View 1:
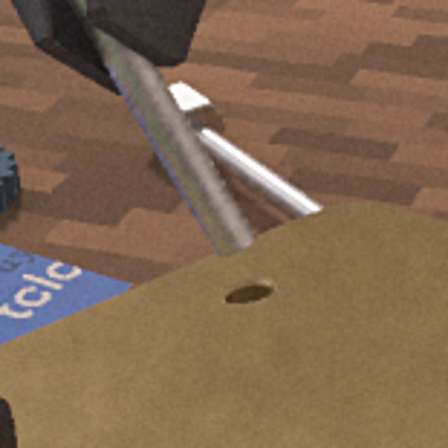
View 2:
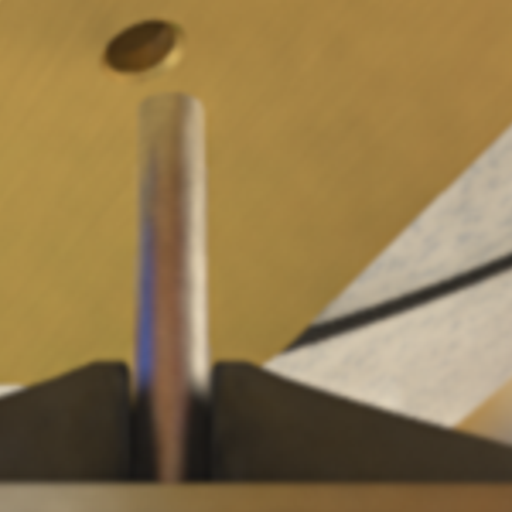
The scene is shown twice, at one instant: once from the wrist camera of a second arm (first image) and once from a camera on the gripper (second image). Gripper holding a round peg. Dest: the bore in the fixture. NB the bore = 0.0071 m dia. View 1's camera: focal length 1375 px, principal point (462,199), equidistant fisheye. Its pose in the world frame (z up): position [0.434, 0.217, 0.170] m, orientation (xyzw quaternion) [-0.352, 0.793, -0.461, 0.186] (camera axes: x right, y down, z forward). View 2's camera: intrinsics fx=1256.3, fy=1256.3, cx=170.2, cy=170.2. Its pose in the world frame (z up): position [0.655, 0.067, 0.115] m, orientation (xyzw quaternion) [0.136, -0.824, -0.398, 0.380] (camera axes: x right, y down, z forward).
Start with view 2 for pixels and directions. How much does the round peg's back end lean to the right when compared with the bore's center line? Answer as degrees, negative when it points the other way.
-20
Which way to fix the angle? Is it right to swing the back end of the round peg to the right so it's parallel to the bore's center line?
Yes
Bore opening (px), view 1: (248,290)
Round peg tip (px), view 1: (237,247)
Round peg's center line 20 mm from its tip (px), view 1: (165,125)
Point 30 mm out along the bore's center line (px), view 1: (208,90)
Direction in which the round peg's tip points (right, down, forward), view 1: [0.46, 0.85, 0.26]
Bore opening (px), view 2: (143,52)
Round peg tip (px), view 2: (170,112)
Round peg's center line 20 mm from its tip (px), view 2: (170,308)
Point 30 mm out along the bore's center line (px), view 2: (269,316)
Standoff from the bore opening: 7 mm
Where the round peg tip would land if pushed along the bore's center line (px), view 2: (144,57)
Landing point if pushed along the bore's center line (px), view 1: (247,292)
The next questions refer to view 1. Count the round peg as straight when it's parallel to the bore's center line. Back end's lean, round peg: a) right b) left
b
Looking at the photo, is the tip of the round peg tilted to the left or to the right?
To the right.
